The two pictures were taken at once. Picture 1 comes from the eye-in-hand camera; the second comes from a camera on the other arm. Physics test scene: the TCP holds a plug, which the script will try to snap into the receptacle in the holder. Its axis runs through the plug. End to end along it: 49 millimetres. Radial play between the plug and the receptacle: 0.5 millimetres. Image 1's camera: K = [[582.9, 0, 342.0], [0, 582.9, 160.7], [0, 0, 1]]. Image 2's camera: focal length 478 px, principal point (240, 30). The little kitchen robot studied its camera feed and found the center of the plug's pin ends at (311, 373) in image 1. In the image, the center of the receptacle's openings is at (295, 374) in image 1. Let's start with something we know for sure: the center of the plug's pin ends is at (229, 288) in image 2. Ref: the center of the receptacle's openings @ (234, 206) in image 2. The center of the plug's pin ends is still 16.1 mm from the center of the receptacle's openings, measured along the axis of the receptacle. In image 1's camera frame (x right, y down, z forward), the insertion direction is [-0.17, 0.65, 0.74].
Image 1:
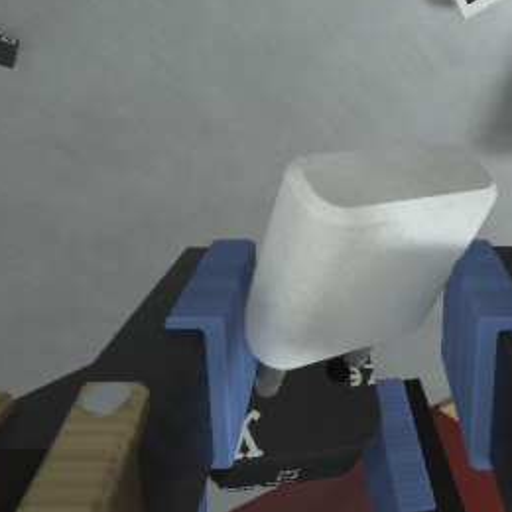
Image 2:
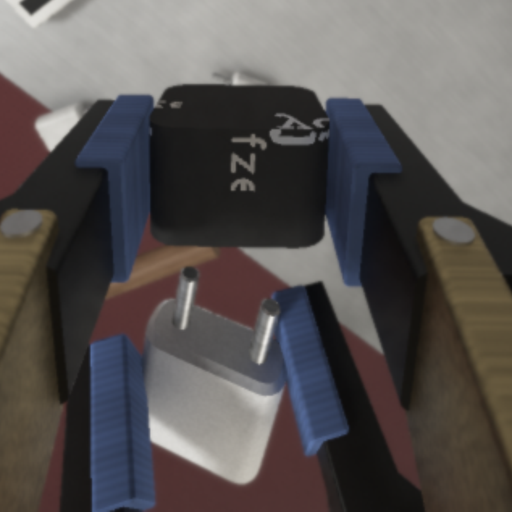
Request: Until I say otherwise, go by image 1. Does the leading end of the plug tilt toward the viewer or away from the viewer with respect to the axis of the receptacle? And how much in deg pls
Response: 14° toward
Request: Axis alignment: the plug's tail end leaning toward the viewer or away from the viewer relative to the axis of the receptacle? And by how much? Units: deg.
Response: 14° away
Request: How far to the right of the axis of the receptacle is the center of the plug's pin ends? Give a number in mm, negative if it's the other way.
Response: 3.1
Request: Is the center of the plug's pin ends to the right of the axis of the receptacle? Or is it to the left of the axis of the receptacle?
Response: right
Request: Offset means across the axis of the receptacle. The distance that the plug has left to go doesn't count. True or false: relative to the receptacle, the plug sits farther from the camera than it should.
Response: False
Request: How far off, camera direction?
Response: 5.2 mm too close to the camera.
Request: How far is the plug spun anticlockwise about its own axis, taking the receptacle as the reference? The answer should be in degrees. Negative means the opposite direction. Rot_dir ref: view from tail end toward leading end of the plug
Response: 16
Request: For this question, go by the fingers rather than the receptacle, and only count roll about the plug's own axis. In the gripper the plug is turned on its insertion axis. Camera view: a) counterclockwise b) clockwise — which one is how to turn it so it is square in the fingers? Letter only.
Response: b
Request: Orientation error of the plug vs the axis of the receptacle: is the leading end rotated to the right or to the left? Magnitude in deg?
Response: 4° left
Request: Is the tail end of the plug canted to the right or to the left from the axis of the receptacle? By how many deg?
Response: 4° right
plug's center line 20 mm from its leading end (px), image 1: (342, 304)
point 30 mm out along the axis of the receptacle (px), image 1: (313, 309)
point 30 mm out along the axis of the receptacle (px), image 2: (232, 324)
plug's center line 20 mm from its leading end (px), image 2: (215, 352)
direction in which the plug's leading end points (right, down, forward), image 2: [0.18, -0.93, -0.33]
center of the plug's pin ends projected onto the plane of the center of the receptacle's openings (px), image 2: (230, 220)
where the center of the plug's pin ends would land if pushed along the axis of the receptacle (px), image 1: (301, 402)
